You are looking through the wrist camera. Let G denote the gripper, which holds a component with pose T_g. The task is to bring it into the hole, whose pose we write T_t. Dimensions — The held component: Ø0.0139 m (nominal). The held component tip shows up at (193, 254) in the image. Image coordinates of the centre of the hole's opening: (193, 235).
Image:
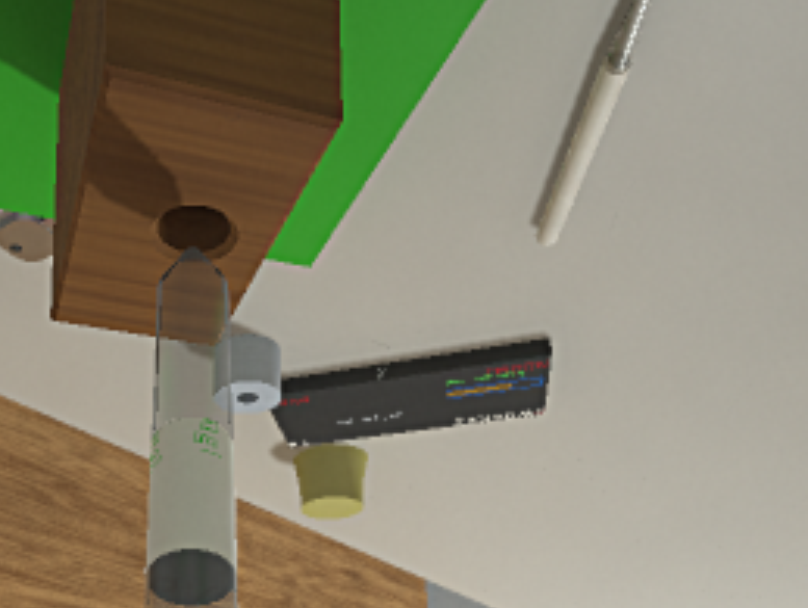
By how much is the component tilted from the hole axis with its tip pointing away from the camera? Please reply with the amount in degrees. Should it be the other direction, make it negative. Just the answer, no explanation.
22
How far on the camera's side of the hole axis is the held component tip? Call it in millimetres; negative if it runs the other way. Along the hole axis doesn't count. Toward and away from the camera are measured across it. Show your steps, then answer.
Tip at (193, 254), hole at (193, 235)
Gap along the axis ≈ 4.5 mm
Pushed straight in, it lands at (193, 234)
Its miss has a component of 0.9 px towards the camera
Scale that way ≈ 3.23 px/mm
Offset = 0.9 / 3.23 = 0.3 mm
So: 0.3
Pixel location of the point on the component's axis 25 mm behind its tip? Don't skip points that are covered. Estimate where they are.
(192, 333)
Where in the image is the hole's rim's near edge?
(194, 210)
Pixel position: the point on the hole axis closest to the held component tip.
(193, 255)
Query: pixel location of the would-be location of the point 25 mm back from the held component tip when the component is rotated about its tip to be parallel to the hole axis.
(192, 368)
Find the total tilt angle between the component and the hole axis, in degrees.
22
